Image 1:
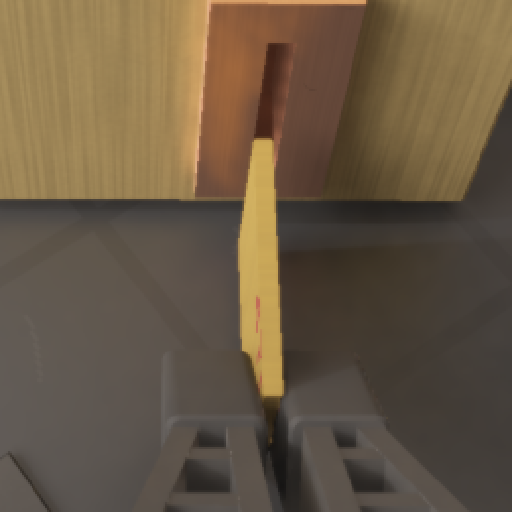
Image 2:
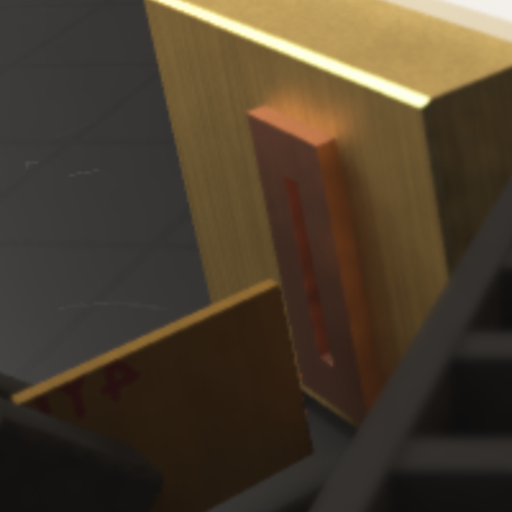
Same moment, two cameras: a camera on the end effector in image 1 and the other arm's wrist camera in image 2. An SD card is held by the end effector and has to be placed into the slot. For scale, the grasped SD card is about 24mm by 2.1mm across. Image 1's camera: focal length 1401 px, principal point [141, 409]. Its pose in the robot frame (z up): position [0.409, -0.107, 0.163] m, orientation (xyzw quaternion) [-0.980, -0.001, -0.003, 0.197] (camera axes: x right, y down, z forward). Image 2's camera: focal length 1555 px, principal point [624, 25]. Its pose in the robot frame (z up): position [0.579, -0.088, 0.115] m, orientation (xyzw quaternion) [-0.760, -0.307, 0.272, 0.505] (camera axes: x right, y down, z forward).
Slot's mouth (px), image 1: [271, 111]
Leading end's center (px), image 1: [254, 193]
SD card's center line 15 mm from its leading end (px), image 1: [258, 303]
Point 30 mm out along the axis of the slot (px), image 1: [280, 346]
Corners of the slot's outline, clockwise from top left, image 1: [267, 43], [296, 43], [274, 170], [249, 170]
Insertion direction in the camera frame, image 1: [0.00, -0.92, 0.39]
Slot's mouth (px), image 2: [308, 272]
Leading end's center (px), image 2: [293, 366]
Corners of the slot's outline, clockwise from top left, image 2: [283, 175], [297, 182], [332, 366], [319, 357]
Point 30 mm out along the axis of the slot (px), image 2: [70, 382]
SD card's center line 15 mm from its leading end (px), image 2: [181, 422]
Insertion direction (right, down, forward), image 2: [0.74, -0.30, 0.60]
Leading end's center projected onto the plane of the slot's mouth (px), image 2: [320, 353]
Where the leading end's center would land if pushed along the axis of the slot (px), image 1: [253, 166]

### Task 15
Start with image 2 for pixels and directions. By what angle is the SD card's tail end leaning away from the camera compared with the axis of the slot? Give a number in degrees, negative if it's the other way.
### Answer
0

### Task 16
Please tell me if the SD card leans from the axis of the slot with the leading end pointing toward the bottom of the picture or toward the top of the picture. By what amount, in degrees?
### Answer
0°

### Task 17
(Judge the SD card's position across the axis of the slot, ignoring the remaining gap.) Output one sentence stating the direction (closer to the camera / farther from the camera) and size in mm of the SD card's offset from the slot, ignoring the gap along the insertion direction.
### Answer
The SD card is 7.0 mm farther from the camera.

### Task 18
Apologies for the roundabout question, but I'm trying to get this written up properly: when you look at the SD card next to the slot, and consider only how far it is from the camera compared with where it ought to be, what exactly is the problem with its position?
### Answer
It's too far from the camera

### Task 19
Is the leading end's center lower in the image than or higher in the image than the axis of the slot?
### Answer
Lower

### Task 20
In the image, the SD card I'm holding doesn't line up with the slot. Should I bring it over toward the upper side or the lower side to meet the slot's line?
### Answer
upper

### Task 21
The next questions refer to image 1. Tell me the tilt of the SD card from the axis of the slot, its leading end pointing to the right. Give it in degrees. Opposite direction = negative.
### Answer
0
